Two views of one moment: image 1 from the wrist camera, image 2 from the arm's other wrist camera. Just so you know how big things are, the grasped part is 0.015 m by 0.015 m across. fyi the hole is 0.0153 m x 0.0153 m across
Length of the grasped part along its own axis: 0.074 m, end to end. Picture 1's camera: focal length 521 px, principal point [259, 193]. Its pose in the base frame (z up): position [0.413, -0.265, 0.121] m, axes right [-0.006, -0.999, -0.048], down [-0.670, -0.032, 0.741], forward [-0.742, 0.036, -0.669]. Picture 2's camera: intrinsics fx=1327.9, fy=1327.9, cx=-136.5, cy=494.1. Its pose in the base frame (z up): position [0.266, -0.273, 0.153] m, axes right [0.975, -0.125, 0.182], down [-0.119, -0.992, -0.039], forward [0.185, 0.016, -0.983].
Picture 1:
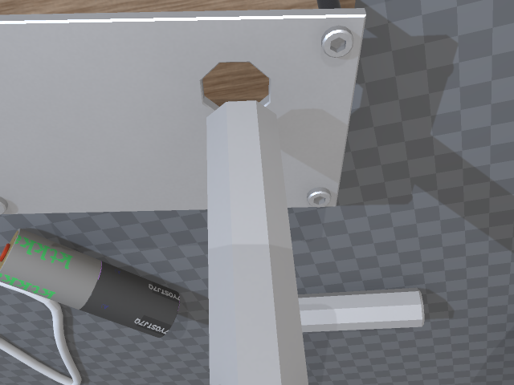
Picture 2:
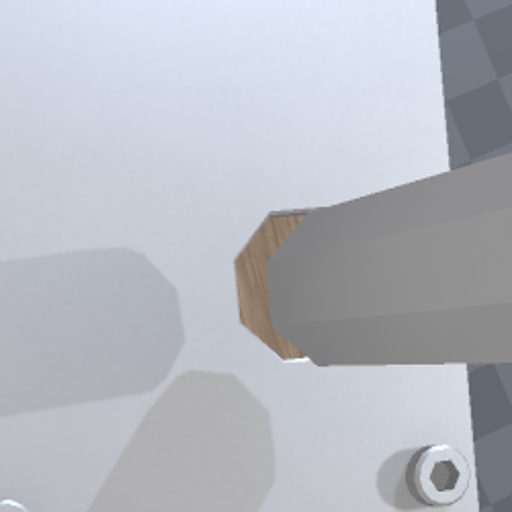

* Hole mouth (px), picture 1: [235, 91]
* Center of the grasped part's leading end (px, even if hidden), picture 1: [241, 122]
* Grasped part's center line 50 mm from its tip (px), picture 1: [256, 345]
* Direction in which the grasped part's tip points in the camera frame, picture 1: [-0.07, -0.81, 0.58]
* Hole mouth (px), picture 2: [305, 284]
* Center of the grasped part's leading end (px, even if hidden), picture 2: [338, 287]
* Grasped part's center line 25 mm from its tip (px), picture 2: [474, 267]
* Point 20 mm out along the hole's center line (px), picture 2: [419, 258]
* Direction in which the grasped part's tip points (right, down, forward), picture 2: [-0.08, -0.09, 0.99]
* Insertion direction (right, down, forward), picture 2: [-0.19, -0.03, 0.98]
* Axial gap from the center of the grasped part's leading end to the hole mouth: 9 mm
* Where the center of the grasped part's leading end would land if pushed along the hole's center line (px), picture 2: [292, 297]
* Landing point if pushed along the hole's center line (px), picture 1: [241, 97]

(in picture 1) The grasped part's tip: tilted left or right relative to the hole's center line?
Left

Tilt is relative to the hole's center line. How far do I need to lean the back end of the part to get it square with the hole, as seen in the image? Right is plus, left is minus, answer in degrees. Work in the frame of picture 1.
-3°

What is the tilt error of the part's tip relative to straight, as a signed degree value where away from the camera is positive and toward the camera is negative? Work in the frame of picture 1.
-7°

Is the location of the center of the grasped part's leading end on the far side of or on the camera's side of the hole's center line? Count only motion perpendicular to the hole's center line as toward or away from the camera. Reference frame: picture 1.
Far side

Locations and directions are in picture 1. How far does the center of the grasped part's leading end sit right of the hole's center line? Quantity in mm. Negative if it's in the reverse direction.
1

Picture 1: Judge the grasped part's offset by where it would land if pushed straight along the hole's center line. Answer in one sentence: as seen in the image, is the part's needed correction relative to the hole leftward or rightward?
Its needed correction is leftward.

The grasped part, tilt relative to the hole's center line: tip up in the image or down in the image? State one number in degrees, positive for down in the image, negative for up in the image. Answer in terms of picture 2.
-2

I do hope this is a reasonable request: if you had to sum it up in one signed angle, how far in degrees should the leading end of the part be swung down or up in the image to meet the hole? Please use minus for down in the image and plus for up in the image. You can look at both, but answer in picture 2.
-2°
